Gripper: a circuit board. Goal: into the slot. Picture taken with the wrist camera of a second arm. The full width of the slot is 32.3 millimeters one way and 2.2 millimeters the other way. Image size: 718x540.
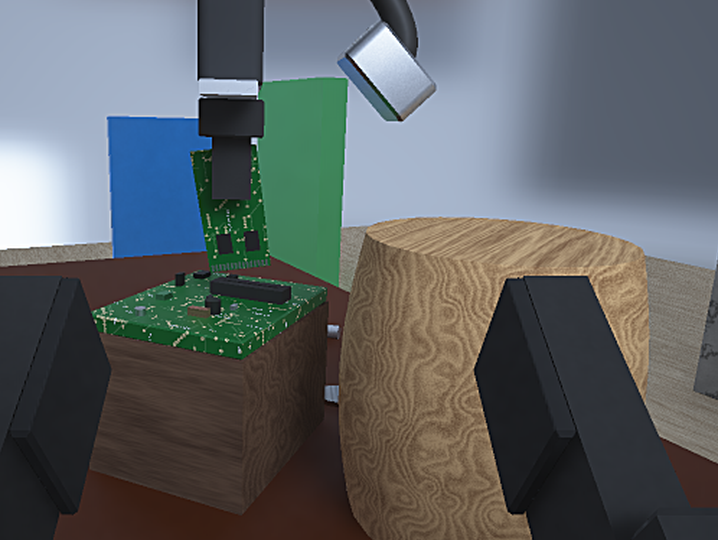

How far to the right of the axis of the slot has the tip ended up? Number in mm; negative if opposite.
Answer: -5.1
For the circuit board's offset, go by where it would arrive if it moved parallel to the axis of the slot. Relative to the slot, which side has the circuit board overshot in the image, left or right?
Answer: Left
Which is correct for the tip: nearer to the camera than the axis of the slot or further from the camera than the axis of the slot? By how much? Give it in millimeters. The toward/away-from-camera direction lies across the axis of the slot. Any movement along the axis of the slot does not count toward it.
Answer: Unclear from this view: somewhere between 5.0 mm nearer and 8.0 mm further. A closer look or another angle would help.
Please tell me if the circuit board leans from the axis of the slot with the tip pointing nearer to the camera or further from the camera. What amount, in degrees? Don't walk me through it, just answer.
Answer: further, 13°
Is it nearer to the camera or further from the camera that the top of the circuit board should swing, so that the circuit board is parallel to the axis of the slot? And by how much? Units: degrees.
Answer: further, 13°
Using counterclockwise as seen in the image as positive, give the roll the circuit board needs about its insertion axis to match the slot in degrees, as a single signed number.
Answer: -27
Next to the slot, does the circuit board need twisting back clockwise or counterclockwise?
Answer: clockwise
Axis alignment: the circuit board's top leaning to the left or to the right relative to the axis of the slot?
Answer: left
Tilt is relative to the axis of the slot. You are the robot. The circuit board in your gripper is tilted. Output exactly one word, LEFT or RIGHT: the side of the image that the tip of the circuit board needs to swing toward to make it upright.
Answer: LEFT
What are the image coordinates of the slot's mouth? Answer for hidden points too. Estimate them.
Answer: (250, 283)
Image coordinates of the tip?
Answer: (240, 268)
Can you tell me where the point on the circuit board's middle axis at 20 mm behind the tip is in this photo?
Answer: (235, 233)
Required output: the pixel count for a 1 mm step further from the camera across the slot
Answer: 0.5
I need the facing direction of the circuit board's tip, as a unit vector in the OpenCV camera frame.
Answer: [0.09, 0.88, 0.46]
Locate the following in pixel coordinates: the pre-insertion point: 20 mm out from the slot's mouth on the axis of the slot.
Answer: (250, 246)
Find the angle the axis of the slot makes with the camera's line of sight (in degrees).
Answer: 75°
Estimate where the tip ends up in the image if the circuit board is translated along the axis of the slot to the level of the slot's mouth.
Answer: (240, 283)
